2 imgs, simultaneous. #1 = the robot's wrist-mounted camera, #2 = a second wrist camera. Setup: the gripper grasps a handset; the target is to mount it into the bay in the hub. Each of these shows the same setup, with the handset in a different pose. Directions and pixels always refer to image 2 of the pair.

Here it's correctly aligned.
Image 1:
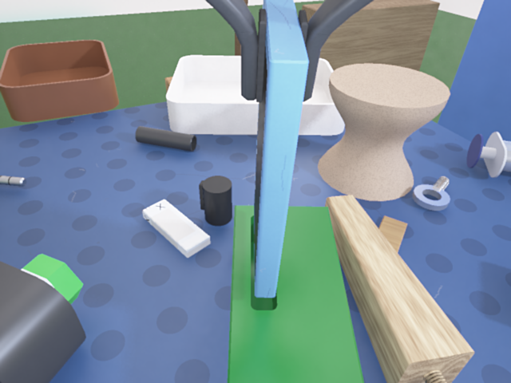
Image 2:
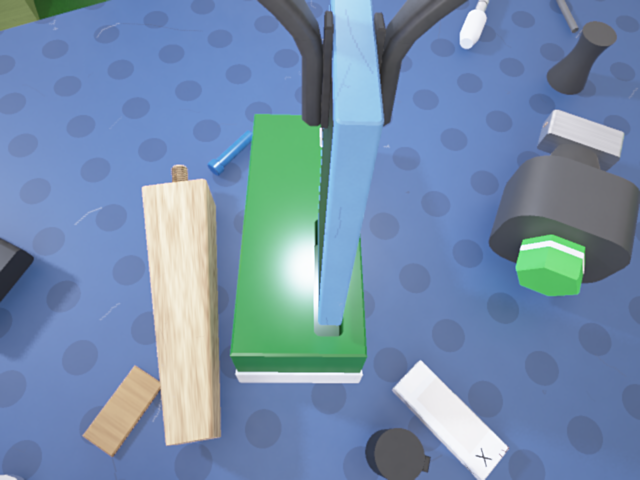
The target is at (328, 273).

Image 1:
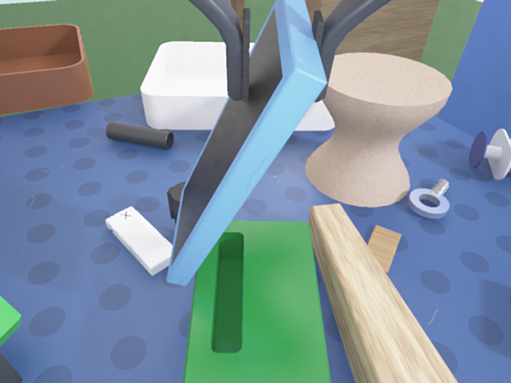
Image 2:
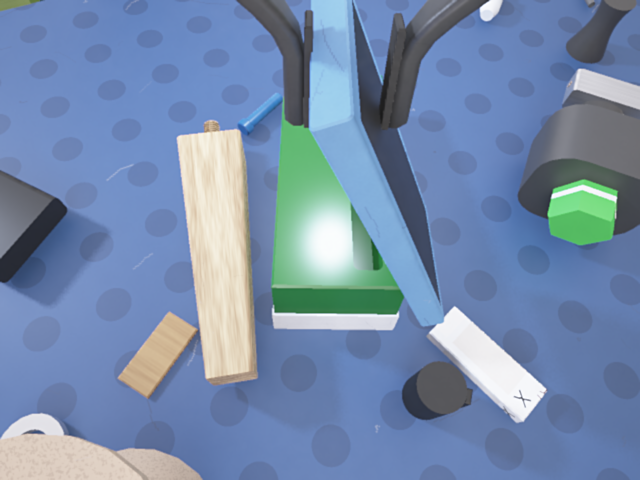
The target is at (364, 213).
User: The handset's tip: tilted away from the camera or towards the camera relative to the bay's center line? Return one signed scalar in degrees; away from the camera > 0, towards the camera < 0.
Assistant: 8.7
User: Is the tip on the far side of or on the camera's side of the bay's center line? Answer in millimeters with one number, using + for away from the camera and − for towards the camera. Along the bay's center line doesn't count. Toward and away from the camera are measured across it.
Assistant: -16
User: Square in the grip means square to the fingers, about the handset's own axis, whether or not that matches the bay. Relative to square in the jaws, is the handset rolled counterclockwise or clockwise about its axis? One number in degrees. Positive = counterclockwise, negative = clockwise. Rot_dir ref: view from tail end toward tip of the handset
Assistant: 0.1
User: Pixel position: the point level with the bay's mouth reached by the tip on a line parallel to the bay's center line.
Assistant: (422, 265)
